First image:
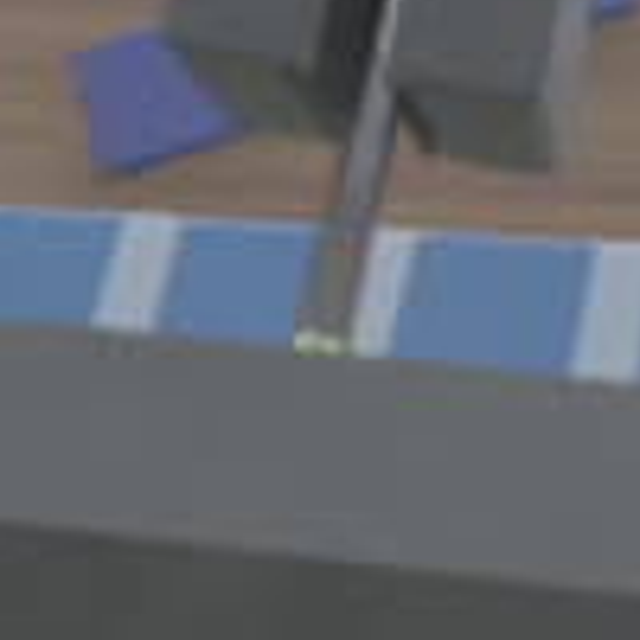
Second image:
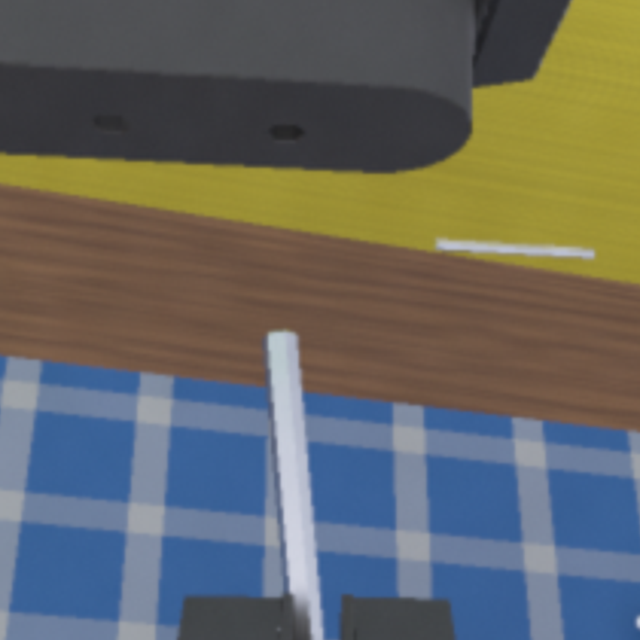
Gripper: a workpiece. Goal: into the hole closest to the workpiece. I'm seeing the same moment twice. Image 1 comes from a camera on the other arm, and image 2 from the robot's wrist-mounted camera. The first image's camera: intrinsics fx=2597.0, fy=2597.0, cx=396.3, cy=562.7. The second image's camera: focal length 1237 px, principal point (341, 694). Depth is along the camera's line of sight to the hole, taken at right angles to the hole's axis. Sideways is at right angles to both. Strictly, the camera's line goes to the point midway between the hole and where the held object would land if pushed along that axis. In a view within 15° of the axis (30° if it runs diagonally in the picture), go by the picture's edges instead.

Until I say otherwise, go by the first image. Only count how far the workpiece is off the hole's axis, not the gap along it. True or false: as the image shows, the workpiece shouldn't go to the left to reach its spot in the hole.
False
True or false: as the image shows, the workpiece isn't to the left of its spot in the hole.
True
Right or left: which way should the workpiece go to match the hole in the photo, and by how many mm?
Left, 1.2 mm
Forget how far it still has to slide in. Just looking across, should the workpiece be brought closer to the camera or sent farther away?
closer
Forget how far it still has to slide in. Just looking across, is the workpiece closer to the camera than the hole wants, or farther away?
farther away
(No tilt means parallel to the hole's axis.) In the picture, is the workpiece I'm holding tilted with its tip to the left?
No
